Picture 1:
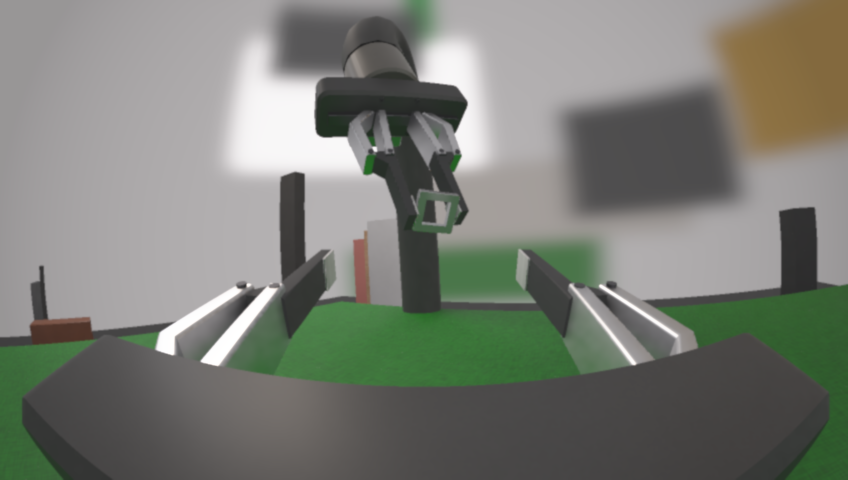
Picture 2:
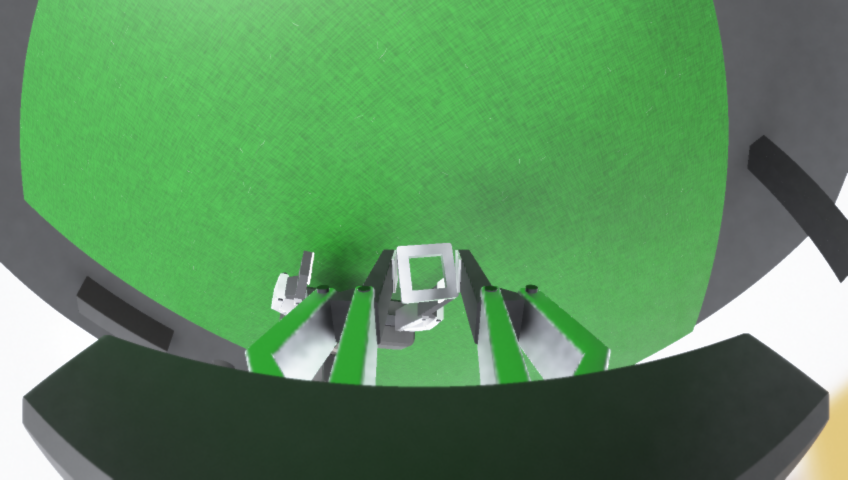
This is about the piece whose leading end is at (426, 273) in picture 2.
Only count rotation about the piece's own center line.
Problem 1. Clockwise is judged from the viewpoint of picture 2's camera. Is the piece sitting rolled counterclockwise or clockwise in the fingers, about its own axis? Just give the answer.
Counterclockwise
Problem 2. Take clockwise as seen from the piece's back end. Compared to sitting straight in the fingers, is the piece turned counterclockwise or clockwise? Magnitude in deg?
Counterclockwise, 7 degrees
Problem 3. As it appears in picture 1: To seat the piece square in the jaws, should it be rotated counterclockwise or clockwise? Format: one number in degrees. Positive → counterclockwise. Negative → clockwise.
7
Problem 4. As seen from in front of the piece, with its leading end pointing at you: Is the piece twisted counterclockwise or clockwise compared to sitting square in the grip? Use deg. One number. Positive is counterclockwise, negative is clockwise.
-7
